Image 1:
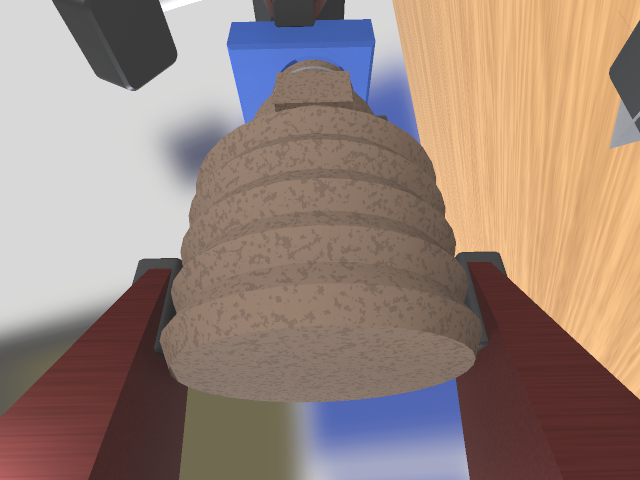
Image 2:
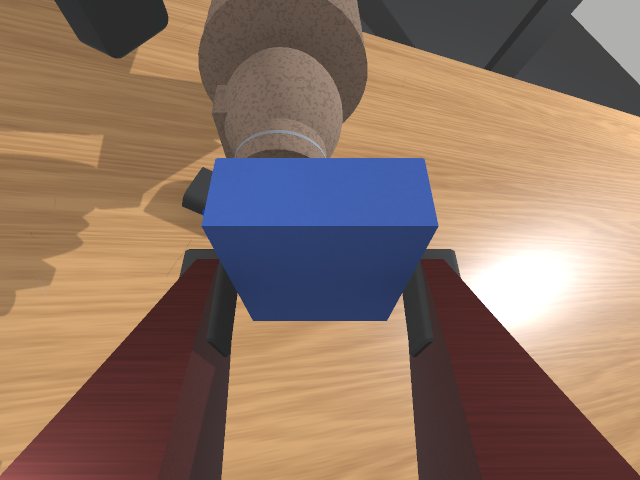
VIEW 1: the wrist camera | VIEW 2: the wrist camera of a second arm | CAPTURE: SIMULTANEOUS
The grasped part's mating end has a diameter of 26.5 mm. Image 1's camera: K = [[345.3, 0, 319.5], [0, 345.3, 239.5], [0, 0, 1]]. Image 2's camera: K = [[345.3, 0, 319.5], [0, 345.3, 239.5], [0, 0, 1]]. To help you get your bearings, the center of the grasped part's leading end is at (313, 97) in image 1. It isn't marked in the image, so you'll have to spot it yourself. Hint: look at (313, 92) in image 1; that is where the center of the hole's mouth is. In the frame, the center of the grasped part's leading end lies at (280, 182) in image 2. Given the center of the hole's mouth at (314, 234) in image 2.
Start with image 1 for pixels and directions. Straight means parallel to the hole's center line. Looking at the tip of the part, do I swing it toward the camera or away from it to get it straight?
Toward
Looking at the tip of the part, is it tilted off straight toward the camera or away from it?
Away
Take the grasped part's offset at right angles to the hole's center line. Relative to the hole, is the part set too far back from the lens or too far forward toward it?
Too far forward toward the lens, 9.7 mm.
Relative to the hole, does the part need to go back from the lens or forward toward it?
Back from the lens, 9.7 mm.
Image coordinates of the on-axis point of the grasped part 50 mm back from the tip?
(317, 219)
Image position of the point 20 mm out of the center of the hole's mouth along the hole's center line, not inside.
(313, 127)
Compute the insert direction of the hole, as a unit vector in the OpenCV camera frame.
[-0.02, -0.84, 0.54]
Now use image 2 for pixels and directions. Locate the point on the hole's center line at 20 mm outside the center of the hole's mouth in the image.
(315, 174)
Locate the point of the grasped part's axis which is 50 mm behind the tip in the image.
(285, 74)
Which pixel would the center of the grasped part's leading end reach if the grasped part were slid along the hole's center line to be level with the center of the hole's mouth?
(276, 234)
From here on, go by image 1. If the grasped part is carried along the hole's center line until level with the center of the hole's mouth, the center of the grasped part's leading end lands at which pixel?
(312, 67)
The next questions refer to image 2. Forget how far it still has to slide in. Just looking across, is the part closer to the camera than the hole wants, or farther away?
farther away
